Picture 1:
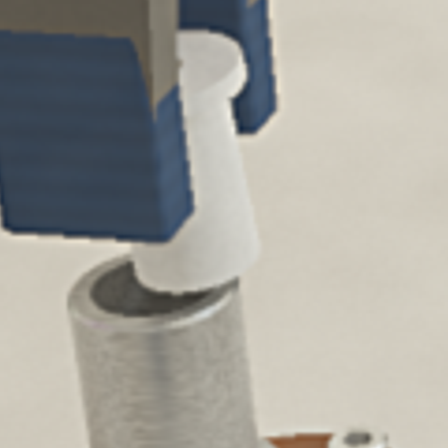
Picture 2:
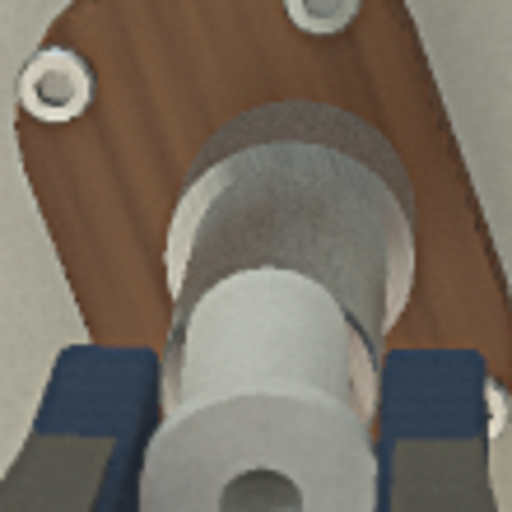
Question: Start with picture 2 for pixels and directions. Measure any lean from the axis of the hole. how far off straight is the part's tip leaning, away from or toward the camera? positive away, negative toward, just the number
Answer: -4°
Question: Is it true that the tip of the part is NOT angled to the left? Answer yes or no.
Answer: no
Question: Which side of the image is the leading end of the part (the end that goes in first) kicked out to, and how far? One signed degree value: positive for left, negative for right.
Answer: 4°
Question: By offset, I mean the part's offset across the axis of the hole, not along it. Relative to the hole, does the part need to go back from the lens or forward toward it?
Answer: Back from the lens, 4.8 mm.
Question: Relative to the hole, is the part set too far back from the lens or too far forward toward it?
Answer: Too far forward toward the lens, 4.8 mm.
